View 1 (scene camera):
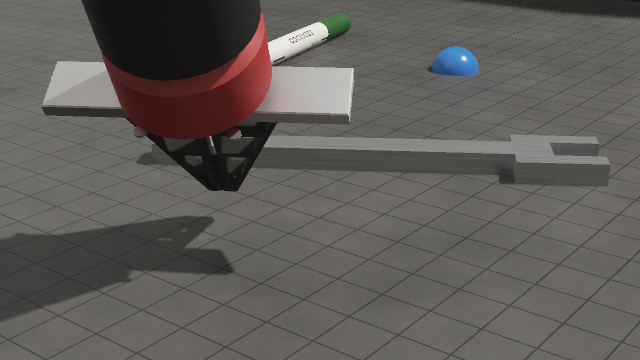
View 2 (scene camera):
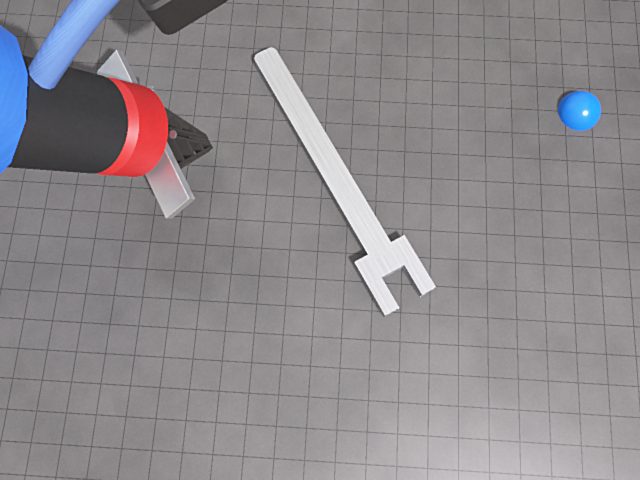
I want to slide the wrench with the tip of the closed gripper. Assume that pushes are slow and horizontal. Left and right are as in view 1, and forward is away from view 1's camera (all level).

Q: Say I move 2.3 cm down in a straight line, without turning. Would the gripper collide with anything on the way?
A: Yes.
